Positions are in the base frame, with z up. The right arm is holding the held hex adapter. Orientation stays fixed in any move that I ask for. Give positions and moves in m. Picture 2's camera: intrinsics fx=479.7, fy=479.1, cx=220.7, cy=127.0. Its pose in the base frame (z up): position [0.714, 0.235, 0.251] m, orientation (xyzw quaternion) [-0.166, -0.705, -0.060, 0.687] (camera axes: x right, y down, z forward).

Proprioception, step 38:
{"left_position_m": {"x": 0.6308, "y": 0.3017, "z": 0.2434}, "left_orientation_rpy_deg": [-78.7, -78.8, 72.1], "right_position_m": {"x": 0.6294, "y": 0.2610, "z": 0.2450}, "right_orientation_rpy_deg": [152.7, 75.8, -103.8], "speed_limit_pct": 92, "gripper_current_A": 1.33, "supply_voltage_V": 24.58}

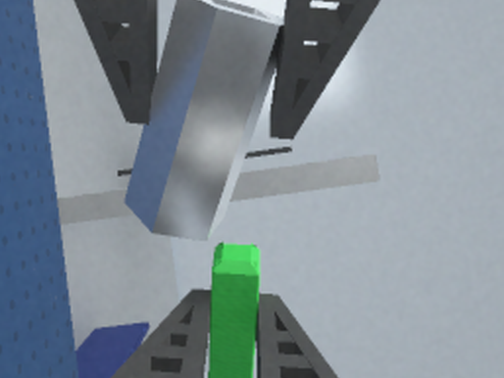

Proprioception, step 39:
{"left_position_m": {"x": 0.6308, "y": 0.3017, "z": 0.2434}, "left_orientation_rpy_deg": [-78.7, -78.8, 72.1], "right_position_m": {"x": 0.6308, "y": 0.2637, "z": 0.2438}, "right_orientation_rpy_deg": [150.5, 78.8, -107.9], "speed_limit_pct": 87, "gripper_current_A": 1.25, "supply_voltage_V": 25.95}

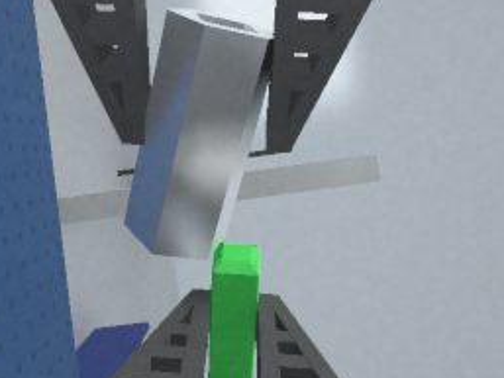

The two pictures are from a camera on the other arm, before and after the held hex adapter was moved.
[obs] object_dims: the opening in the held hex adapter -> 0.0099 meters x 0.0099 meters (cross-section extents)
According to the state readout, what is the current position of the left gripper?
{"x": 0.6308, "y": 0.3017, "z": 0.2434}

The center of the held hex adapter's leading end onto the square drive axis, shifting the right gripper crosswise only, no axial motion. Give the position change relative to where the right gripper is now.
{"x": -0.0007, "y": 0.0023, "z": 0.0122}
